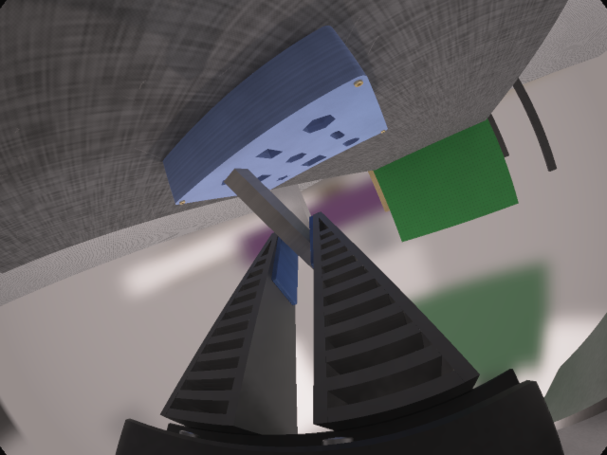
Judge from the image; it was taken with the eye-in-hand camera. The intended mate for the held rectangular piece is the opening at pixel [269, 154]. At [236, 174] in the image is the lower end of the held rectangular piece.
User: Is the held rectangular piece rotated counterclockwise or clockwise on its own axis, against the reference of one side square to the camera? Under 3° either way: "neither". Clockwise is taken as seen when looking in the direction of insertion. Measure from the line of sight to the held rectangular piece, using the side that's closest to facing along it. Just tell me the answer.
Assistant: counterclockwise
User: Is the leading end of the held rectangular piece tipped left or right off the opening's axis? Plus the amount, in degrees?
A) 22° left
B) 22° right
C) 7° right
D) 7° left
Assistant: A
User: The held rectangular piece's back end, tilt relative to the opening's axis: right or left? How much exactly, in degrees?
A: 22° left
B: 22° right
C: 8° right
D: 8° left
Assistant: B
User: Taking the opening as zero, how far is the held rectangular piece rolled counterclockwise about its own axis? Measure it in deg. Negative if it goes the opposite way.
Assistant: -14
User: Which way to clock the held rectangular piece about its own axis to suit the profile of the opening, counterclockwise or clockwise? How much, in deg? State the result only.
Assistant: 14° counterclockwise
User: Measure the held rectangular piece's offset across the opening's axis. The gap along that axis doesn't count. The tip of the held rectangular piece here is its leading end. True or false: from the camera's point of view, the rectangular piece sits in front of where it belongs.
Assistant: True
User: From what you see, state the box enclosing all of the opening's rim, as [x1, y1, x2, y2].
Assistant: [255, 148, 283, 158]
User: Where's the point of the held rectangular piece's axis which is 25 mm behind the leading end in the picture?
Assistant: [269, 207]
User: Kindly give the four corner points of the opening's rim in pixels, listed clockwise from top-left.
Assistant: [255, 157], [267, 148], [283, 151], [271, 158]
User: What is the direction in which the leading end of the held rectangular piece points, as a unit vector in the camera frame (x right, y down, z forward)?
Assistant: [-0.71, -0.70, -0.08]
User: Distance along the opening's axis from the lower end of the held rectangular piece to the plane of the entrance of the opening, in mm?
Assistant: 15.4 mm
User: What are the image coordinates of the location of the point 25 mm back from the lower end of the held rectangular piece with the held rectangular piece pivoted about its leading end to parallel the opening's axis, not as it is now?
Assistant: [253, 217]
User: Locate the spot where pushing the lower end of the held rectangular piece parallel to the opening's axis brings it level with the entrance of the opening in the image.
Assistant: [226, 150]
